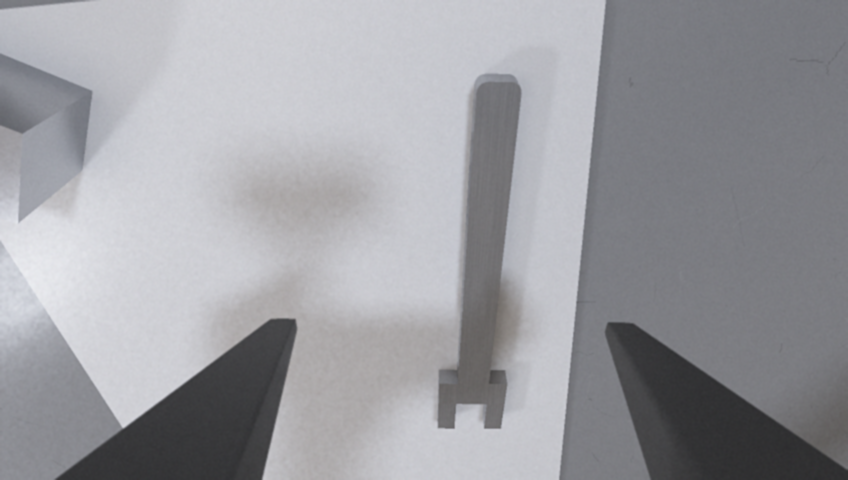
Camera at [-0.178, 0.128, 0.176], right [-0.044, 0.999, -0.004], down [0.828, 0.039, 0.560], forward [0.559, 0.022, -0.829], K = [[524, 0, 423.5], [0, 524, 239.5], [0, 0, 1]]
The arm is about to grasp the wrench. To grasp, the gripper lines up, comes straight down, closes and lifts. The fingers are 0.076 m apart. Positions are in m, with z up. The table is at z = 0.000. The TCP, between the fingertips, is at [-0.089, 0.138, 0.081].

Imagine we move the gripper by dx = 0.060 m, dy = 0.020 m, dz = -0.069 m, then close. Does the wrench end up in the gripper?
No.

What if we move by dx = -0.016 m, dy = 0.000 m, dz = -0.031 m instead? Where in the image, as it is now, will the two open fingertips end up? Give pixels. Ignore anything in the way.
[314, 204] and [588, 208]

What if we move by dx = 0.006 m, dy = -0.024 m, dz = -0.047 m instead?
[253, 234] and [487, 237]

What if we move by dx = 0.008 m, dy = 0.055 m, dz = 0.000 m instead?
[513, 354] and [809, 357]

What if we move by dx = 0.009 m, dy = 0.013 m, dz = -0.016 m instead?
[358, 310] and [628, 313]
